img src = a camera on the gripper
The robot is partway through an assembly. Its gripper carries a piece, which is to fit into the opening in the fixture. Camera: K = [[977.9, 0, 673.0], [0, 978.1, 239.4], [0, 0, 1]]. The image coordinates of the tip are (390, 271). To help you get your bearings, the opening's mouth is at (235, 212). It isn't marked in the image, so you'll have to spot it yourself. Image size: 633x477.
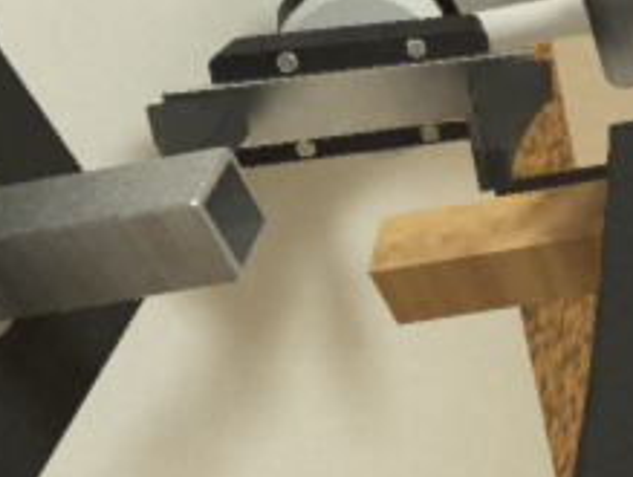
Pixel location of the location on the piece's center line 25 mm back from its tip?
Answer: (588, 238)

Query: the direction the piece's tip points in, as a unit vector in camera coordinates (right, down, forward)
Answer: [-0.98, 0.16, 0.09]

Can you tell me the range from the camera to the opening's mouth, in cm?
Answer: 13.0 cm

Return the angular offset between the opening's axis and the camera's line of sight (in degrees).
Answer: 61°

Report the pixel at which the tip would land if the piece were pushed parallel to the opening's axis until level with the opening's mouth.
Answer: (260, 292)

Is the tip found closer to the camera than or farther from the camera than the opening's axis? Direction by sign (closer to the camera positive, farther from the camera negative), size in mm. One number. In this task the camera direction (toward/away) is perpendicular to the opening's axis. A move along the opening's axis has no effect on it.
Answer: -2.2

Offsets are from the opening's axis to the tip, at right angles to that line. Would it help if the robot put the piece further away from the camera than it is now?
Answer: No

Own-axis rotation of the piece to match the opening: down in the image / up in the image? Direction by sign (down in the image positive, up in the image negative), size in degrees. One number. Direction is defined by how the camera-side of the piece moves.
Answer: -5
